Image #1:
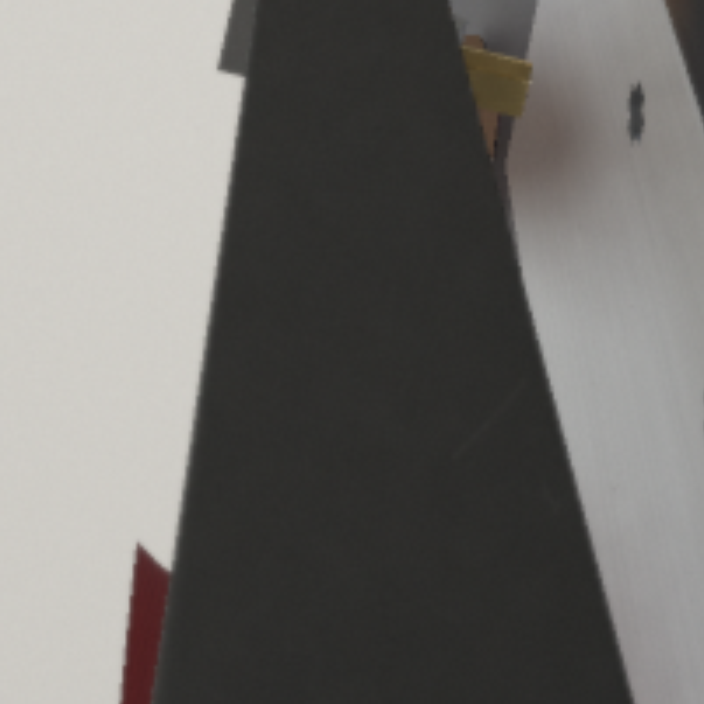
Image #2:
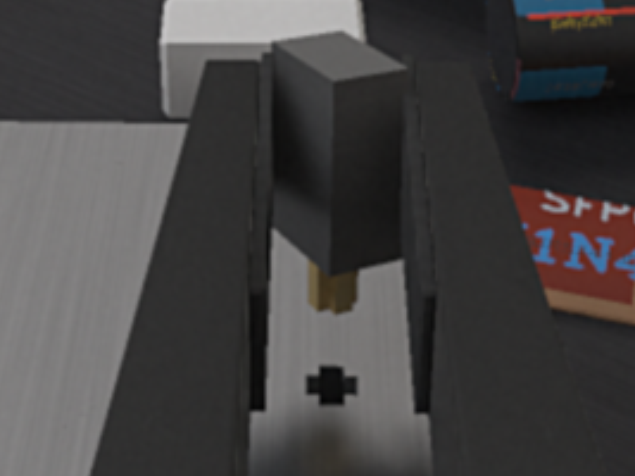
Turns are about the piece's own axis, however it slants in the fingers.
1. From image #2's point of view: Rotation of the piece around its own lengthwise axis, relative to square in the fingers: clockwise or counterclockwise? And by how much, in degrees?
Counterclockwise, 29°
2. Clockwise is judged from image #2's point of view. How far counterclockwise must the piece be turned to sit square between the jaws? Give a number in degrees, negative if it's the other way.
-29
